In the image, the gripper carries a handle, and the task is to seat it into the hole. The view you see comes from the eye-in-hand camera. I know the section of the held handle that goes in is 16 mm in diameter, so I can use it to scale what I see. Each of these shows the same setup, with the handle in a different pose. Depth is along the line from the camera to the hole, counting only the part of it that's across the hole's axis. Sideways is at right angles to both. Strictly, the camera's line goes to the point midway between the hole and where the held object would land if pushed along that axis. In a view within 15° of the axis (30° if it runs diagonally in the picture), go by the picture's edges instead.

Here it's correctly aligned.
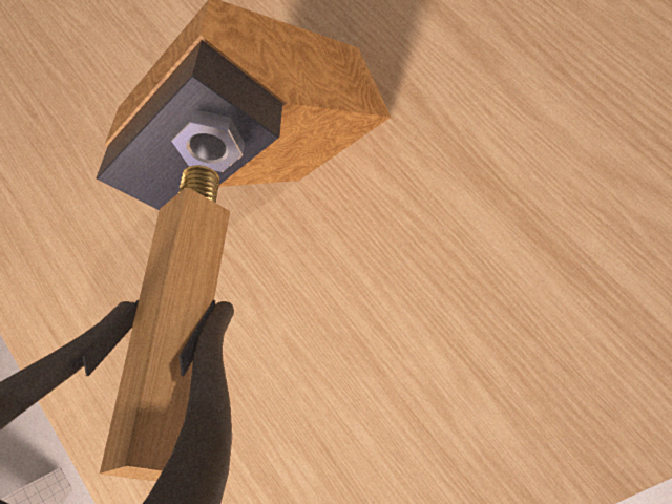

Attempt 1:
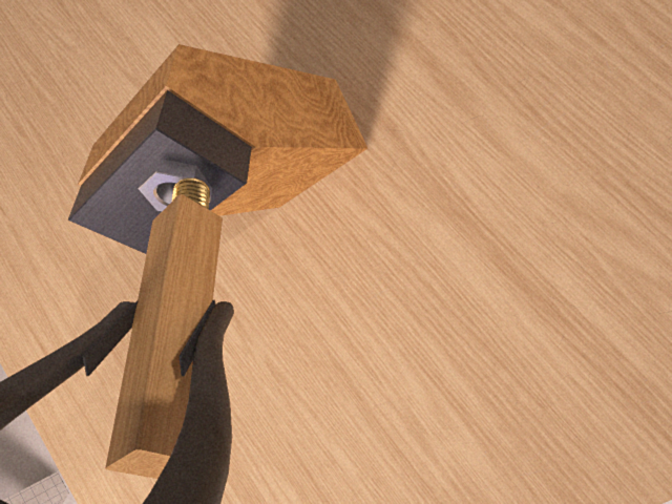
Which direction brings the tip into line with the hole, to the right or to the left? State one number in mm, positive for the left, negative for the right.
7.1
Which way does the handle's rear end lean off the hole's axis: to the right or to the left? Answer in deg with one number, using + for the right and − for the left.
2
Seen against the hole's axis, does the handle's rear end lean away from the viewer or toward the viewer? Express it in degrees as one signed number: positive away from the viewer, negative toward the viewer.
-9
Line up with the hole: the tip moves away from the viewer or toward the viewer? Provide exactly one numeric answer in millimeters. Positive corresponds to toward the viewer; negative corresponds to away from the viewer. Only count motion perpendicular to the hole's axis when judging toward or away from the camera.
-8.6
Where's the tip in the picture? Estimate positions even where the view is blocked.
(192, 190)

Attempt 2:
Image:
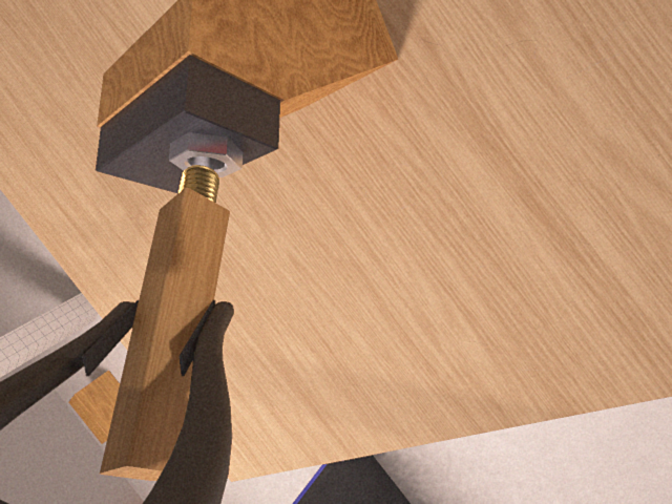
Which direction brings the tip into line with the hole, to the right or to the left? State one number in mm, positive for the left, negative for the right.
-1.5
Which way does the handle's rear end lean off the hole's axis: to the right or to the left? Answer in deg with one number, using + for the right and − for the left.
-5
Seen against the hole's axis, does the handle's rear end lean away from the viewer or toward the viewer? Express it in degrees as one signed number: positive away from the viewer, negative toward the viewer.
-21
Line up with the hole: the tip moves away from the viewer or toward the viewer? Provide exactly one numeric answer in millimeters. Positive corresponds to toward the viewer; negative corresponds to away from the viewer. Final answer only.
-5.4
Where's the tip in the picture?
(201, 176)
